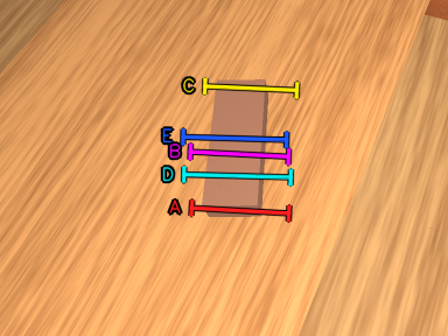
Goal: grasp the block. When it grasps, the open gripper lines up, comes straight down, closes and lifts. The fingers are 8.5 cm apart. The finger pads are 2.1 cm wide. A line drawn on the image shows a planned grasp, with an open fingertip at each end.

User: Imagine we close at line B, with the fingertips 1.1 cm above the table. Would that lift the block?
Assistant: Yes.
